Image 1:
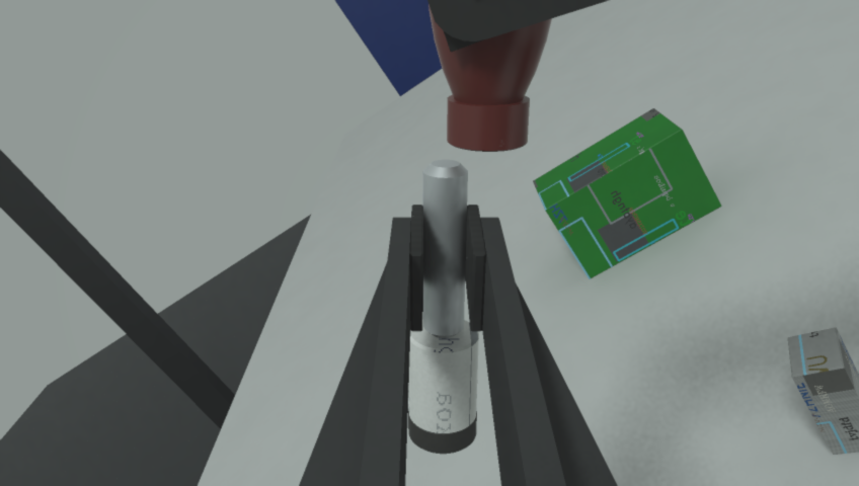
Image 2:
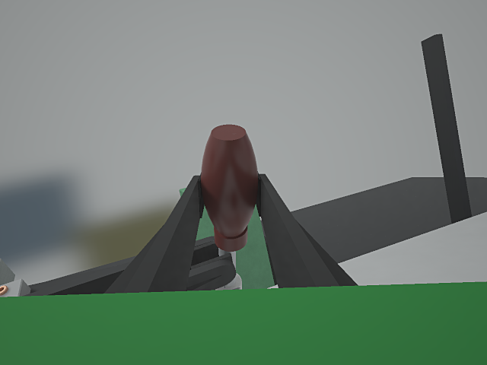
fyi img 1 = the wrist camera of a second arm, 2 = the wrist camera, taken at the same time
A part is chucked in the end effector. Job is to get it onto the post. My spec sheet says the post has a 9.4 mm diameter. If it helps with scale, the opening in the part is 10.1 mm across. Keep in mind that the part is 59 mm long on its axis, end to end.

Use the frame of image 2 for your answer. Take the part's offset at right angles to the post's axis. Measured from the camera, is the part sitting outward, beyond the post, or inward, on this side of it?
Inward
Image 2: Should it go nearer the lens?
No
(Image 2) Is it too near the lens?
Yes
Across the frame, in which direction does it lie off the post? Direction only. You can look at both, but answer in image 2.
right
